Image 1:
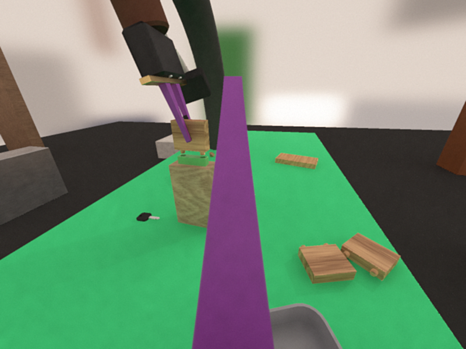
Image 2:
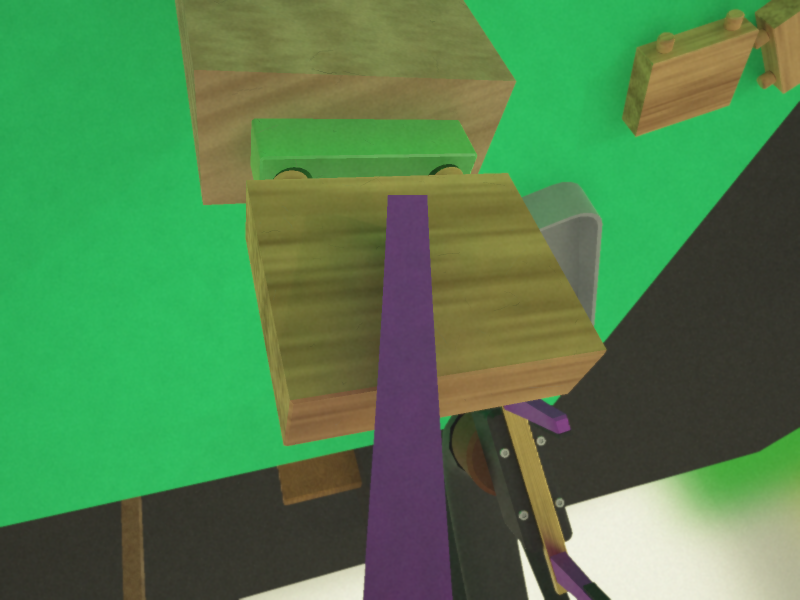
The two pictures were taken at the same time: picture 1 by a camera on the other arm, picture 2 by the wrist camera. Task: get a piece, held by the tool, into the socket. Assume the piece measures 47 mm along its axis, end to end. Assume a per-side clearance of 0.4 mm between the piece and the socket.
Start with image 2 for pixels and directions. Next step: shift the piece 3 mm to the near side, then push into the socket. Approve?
No. That move goes the wrong way. Shift the piece 3 mm to the far side. Then push it straight in.

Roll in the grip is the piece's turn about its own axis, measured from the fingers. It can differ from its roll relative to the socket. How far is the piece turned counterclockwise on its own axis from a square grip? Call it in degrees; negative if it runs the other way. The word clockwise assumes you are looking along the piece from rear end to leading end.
-13.5
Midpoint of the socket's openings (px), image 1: [192, 156]
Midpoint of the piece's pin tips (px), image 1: [192, 153]
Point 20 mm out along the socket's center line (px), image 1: [191, 142]
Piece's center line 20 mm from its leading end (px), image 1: [191, 140]
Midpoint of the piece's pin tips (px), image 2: [371, 180]
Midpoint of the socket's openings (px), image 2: [371, 180]
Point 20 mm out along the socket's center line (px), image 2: [399, 256]
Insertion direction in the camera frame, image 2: [-0.29, -0.80, 0.53]
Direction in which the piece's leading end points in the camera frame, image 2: [-0.29, -0.79, 0.54]
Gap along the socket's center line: 3 mm
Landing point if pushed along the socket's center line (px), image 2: [367, 170]
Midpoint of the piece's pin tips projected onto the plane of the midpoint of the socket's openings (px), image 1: [192, 155]

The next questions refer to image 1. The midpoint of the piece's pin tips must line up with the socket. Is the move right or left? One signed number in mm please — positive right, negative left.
0

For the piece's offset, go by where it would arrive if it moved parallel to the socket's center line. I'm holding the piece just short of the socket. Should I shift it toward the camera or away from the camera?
I should shift it toward the camera.

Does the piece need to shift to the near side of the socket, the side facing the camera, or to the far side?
near
